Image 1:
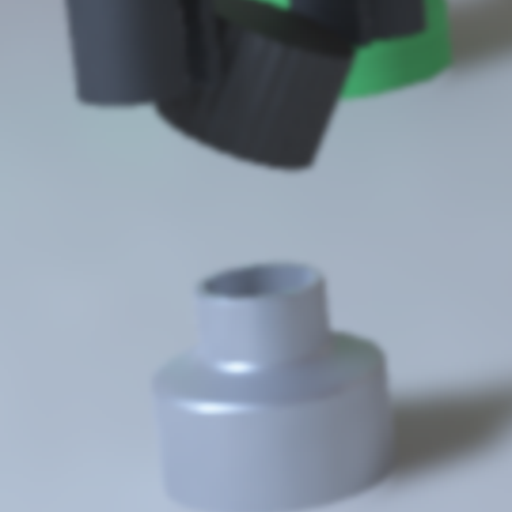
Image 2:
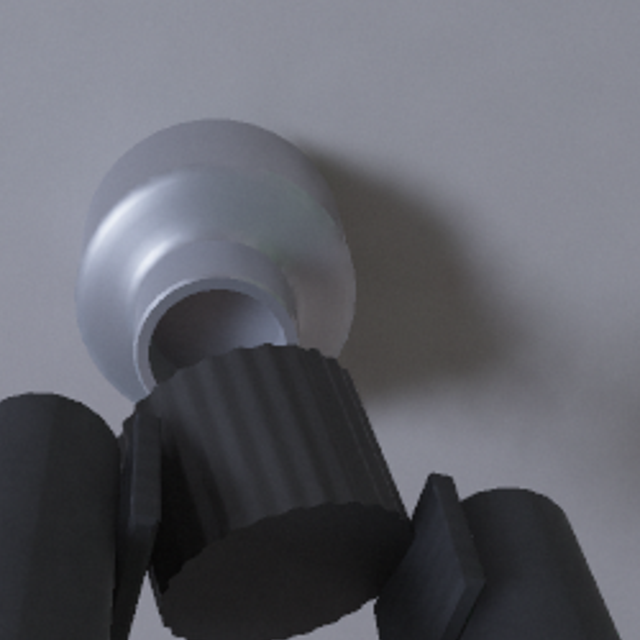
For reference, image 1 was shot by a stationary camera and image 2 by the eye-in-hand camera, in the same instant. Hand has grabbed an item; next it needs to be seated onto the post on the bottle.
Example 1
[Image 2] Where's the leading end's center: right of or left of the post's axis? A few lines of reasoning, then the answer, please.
Leading end at x=235, y=430, post at x=217, y=354
Gap along the axis ≈ 20.7 mm
Pushed straight on, it lands at x=229, y=333
Its miss has a component of 12.7 px right
Scale that way ≈ 9.19 px/mm
Offset = 12.7 / 9.19 = 1.4 mm
Answer: Right

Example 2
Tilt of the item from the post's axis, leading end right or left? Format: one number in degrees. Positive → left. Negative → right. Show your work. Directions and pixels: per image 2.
Leading end at x=235, y=430
10 mm back along its center line: x=265, y=515
If it were straight, that would be at x=239, y=487
The difference has a component of 24.6 px right
At about 11.14 px/mm, that's 24.6 / 11.14 = 2.2 mm
Its rear end leans asin(2.2 / 10) = 13° that way, so its leading end points left
Answer: 13

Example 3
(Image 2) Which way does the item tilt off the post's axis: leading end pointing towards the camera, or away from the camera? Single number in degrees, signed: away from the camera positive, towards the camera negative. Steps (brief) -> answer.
If it were straight, the item would be seen about 30° from end-on
It's seen about 55° from end-on
Its rear end leans 55 - 30 = 25° away from the camera, so its leading end points towards the camera
Answer: -25

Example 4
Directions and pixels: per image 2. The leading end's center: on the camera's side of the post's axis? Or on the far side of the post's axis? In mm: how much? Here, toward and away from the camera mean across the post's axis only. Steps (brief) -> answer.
Image 2: leading end at x=235, y=430, post at x=217, y=354
Image 1: leading end at x=233, y=134, post at x=258, y=280
Let g be the gap along the axis, d the offset away from image 2's camera, and s the offset to the right in image 2
s ≈ 1.4 mm
In image 2 it looks 7.1 mm out along the axis: 0.45 g + 0.89 d - 0.01 s = 7.1
In image 1 it looks 20.6 mm out along the axis: 0.96 g - 0.17 d + 0.23 s = 20.6
Solving: g = 20.7 mm, d = -2.5 mm
Answer: Camera's side, 2.5 mm
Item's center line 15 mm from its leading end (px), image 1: x=272, y=36
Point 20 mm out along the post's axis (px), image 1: x=242, y=142
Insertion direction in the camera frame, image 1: [0.09, 0.97, 0.22]
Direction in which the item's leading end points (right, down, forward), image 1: [-0.37, 0.90, 0.22]
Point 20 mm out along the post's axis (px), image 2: x=222, y=449
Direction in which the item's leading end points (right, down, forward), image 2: [-0.25, -0.85, 0.46]
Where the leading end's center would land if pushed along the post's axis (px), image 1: x=249, y=276

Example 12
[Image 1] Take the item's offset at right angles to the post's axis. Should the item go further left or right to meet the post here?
right

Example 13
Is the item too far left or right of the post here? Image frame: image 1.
left

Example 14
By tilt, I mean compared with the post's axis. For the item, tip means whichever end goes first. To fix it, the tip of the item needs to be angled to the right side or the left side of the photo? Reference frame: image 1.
It needs to be angled to the right side.

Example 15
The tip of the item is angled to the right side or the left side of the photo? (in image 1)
It is angled to the left side.
